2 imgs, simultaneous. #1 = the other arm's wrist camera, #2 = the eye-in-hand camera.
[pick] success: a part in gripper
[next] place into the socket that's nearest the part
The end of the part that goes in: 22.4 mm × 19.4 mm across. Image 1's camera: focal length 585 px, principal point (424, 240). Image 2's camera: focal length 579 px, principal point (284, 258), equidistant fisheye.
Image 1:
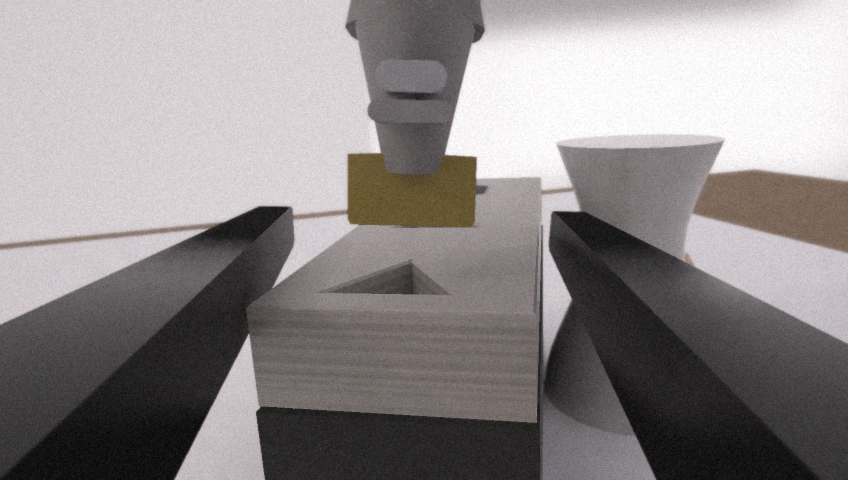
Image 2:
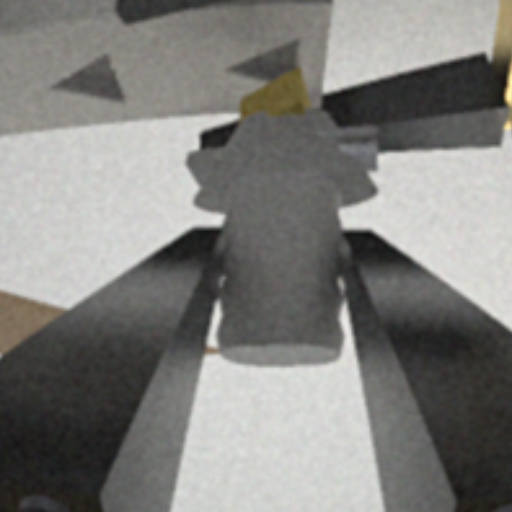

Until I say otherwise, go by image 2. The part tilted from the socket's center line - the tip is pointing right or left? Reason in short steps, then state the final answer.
Tip at (285, 92)
50 mm back along its center line: (282, 258)
If it were straight, that would be at (299, 262)
The difference has a component of 16.9 px left
At about 4.14 px/mm, that's 16.9 / 4.14 = 4.1 mm
Its tail end leans asin(4.1 / 50) = 5° that way, so its tip points right
Final answer: Right

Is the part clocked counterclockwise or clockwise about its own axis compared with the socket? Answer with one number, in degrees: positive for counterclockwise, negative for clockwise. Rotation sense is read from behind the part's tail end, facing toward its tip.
+11

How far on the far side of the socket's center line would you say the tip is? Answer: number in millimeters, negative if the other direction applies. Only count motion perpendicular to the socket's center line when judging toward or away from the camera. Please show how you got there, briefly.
Image 2: tip at (285, 92), socket at (273, 67)
Image 1: tip at (411, 221), socket at (395, 280)
Let g be the gap along the axis, d the offset away from image 2's camera, and s the offset to the right in image 2
s ≈ 2.6 mm
In image 2 it looks 7.2 mm out along the axis: 0.79 g + 0.61 d - 0.01 s = 7.2
In image 1 it looks 3.8 mm across the axis (right is positive): -0.98 d - 0.21 s = 3.8
Solving: g = 12.6 mm, d = -4.4 mm
Final answer: -4.4

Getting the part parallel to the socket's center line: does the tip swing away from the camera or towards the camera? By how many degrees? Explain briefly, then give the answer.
If it were straight, the part would be seen about 55° from end-on
It's seen about 51° from end-on
Its tail end leans 55 - 51 = 4° towards the camera, so its tip points away from the camera
Final answer: 4° towards
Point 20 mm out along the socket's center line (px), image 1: (388, 180)
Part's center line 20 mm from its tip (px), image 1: (413, 111)
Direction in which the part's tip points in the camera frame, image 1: [-0.02, 0.99, 0.17]
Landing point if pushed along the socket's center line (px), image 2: (282, 58)
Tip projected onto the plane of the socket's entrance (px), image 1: (415, 284)

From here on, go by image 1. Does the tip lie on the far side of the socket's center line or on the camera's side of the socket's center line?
Camera's side

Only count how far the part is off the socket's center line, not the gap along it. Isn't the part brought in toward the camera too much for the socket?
Yes
